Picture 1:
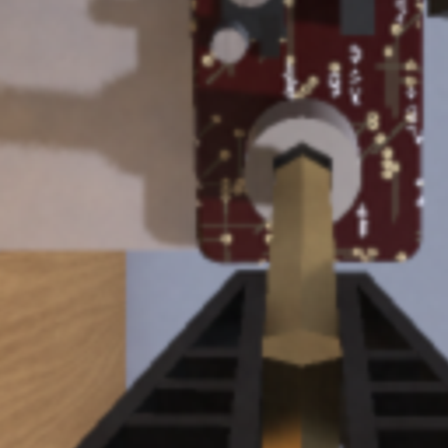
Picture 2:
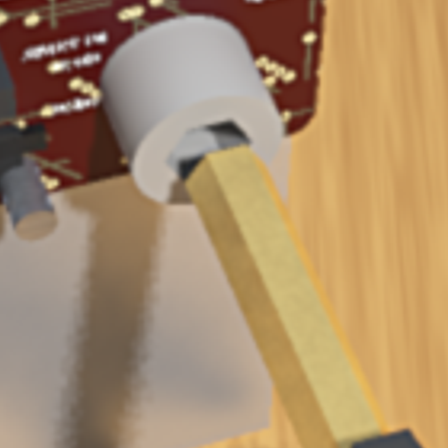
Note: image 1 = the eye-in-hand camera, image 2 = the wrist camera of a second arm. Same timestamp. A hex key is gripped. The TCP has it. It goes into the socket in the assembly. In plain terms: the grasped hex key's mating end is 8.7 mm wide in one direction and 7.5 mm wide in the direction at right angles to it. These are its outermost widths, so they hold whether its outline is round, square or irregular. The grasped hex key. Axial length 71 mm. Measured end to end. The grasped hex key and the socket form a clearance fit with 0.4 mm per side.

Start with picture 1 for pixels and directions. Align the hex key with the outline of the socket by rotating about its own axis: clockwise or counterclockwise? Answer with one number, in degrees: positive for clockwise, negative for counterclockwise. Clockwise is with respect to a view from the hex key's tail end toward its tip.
-1
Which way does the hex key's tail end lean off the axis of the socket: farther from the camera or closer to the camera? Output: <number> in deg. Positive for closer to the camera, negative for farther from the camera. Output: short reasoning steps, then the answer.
Tip at x=302, y=185
50 mm back along its center line: x=301, y=323
If it were straight, that would be at x=303, y=320
The difference has a component of 3.7 px farther from the camera
At about 8.76 px/mm, that's 3.7 / 8.76 = 0.4 mm
Its tail end leans asin(0.4 / 50) = 0° that way
=> 0
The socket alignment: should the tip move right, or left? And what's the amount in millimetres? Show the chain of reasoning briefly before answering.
Tip at x=302, y=185, socket at x=302, y=174
Gap along the axis ≈ 2.8 mm
Pushed straight in, it lands at x=302, y=179
Its miss has a component of 0.4 px left
Scale that way ≈ 7.24 px/mm
Offset = 0.4 / 7.24 = 0.1 mm
=> Right, 0.1 mm
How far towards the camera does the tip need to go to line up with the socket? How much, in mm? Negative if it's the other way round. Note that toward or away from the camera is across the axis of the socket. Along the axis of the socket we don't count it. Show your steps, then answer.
Picture 1: tip at x=302, y=185, socket at x=302, y=174
Picture 2: tip at x=223, y=169, socket at x=208, y=151
Let g be the gap along the axis, d the offset away from picture 1's camera, and s the offset to the right in picture 1
s ≈ -0.1 mm
In picture 1 it looks 1.4 mm out along the axis: 0.28 g + 0.96 d = 1.4
In picture 2 it looks 2.3 mm out along the axis: 0.79 g + 0.17 d - 0.59 s = 2.3
Solving: g = 2.7 mm, d = 0.7 mm
=> 0.7
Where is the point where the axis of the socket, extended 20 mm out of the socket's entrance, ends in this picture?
x=302, y=219
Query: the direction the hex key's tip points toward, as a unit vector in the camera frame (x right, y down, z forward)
[0.02, -0.26, 0.97]
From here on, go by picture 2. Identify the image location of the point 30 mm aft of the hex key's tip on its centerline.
x=329, y=401
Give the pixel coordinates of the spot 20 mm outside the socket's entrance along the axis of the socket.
x=274, y=300
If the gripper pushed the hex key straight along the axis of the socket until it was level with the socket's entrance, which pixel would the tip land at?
x=214, y=150
